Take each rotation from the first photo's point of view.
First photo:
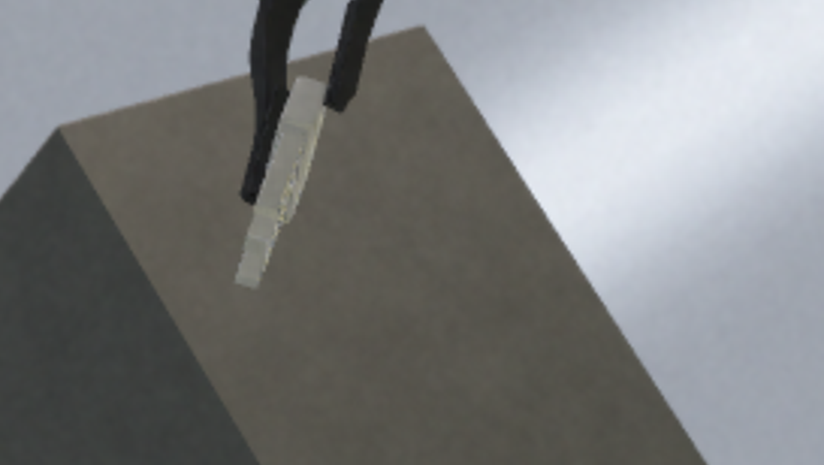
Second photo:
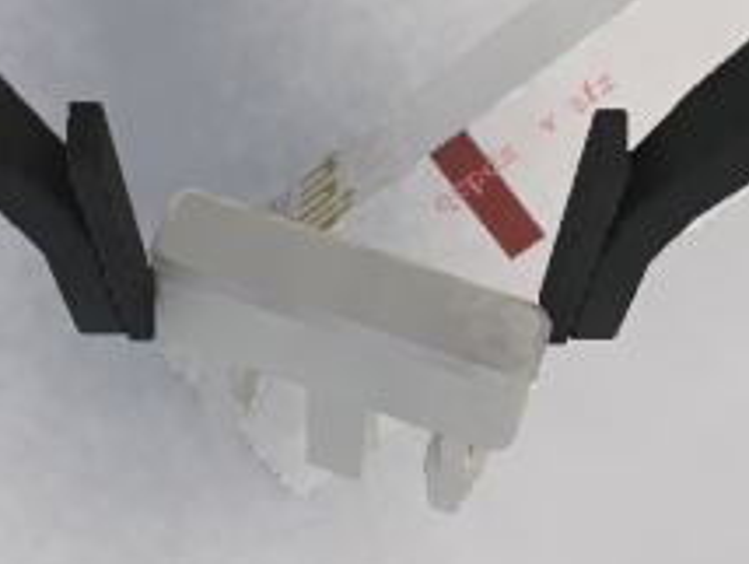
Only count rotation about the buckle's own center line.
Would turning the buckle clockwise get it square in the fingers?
Yes
